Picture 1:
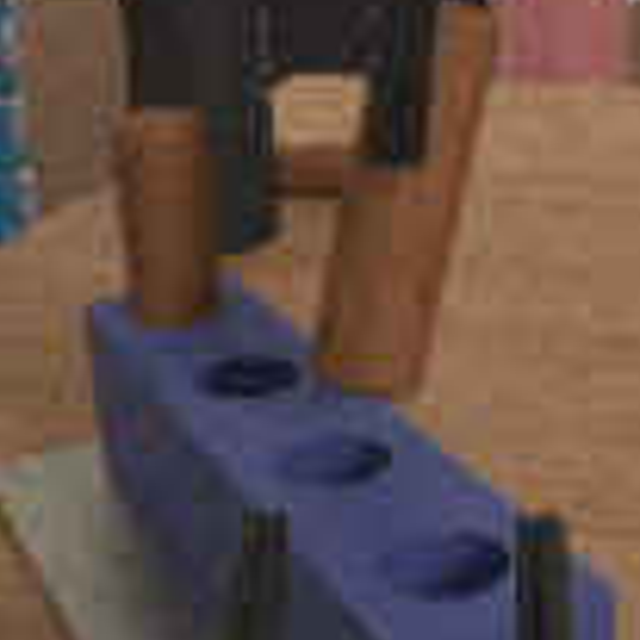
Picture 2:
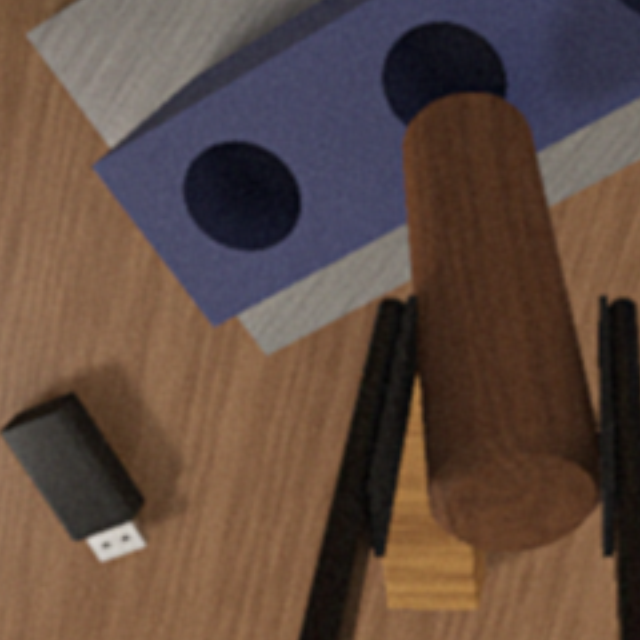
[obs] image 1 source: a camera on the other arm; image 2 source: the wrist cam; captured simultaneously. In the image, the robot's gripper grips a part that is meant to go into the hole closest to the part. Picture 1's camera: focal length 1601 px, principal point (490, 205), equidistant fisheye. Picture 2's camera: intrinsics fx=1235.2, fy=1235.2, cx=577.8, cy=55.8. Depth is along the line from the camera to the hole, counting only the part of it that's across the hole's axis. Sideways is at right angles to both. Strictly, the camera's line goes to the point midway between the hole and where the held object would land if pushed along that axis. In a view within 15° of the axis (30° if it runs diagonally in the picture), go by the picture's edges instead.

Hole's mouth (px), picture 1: (331, 459)
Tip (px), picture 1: (361, 387)
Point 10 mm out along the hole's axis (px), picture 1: (327, 412)
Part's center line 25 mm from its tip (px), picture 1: (389, 259)
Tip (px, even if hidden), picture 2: (466, 140)
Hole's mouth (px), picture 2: (444, 82)
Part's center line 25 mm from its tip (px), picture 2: (481, 236)
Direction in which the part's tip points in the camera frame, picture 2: [-0.16, -0.54, 0.83]
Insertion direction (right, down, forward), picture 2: [0.08, -0.31, 0.95]
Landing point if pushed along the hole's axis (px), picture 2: (478, 114)
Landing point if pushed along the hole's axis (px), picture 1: (366, 444)

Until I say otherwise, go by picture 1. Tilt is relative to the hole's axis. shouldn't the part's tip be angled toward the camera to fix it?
no

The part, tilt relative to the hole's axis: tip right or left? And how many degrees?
16° left

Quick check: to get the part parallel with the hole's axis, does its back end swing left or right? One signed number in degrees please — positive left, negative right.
16

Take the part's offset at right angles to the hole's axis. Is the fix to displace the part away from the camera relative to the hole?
No

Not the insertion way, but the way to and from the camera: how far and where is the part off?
5.0 mm too far from the camera

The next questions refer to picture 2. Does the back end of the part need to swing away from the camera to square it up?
No

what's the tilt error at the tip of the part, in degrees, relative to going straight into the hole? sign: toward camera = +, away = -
+7°
